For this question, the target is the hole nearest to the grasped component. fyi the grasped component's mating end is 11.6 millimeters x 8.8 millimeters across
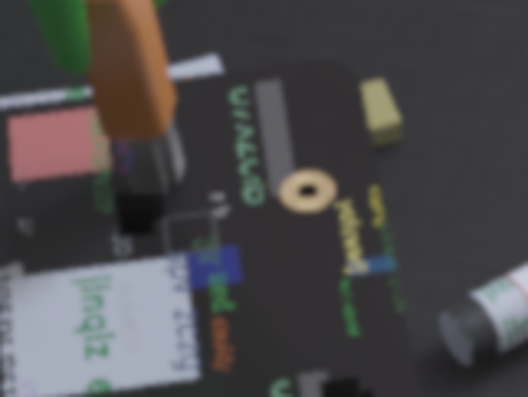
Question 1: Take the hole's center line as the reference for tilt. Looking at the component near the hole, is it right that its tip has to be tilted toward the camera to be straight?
No
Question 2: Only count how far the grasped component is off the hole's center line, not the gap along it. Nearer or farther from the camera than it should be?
farther
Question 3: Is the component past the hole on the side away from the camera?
Yes
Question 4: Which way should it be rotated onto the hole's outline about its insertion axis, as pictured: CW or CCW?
CCW
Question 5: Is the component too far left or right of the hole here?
right
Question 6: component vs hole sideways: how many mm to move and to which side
5.1 mm, left
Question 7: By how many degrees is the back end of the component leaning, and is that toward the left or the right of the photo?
3.9°, toward the left.
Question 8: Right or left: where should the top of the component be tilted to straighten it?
right
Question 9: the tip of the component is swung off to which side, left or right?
right
